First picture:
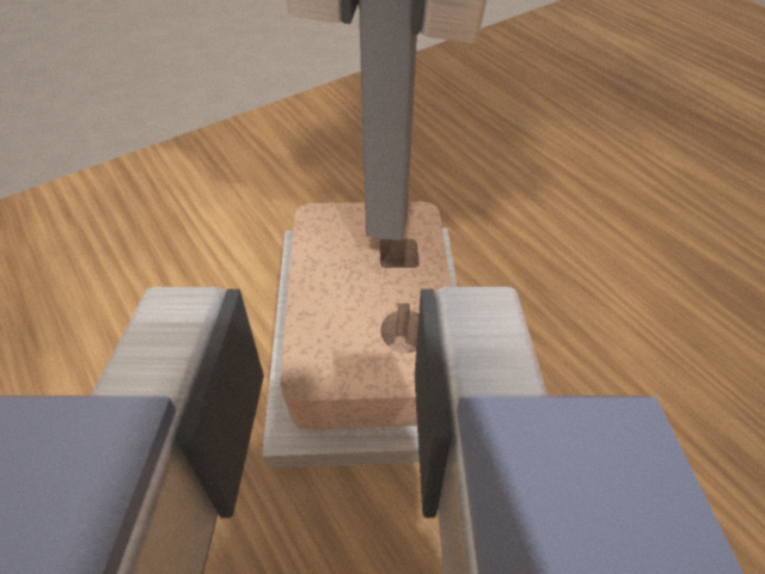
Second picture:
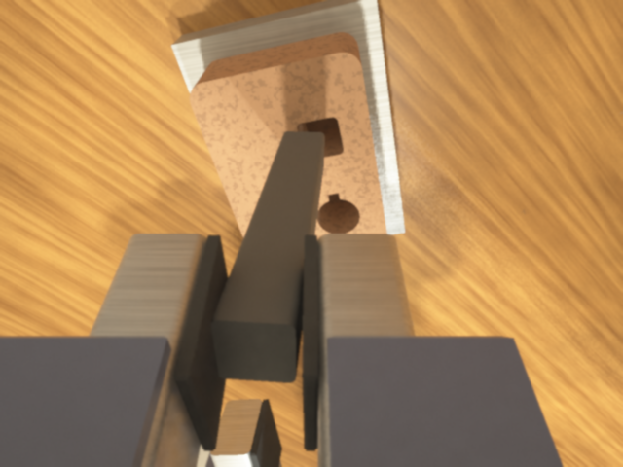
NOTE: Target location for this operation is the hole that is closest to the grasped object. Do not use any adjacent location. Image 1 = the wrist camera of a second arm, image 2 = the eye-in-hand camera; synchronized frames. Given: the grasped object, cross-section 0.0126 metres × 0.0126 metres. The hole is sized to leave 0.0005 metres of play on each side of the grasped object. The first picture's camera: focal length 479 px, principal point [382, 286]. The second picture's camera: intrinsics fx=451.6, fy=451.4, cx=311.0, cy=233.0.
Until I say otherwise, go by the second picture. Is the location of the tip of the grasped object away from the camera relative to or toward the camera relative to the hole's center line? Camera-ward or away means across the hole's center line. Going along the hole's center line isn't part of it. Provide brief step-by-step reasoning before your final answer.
The second picture: tip at [303, 151], hole at [320, 139]
The first picture: tip at [386, 226], hole at [398, 252]
Let g be the gap along the axis, d the offset away from the second picture's camera, and s the offset to the right in the second picture
s ≈ -5.0 mm
In the second picture it looks 4.0 mm out along the axis: 0.43 g + 0.9 d + 0.03 s = 4.0
In the first picture it looks 8.7 mm out along the axis: 0.65 g - 0.75 d - 0.12 s = 8.7
Solving: g = 11.5 mm, d = -0.9 mm
Answer: toward
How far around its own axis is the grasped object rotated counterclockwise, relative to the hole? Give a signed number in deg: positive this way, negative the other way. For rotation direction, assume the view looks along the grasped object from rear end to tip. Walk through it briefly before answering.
Across its tip, its midline runs from [283, 151] to [324, 152]
Matched to the hole, that would run from [284, 155] to [323, 148]
So it's rolled about 13° clockwise
Answer: -13
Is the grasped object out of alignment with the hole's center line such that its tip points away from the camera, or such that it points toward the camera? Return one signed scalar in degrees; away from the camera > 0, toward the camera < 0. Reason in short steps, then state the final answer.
If it were straight, the grasped object would be seen about 27° from end-on
It's seen about 22° from end-on
Its rear end leans 27 - 22 = 5° toward the camera, so its tip points away from the camera
Answer: 5
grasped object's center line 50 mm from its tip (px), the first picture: [388, 77]
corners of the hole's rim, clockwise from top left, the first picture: [379, 238], [416, 238], [419, 267], [380, 268]
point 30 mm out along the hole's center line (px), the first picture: [404, 188]
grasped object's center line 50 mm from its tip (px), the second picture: [282, 238]
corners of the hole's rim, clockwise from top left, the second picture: [295, 124], [337, 115], [344, 153], [305, 160]
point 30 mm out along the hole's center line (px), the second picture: [318, 187]
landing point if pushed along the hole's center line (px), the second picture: [305, 135]
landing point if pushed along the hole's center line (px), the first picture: [385, 248]
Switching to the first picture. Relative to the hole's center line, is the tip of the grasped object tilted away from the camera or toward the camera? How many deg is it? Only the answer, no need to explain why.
toward, 6 degrees
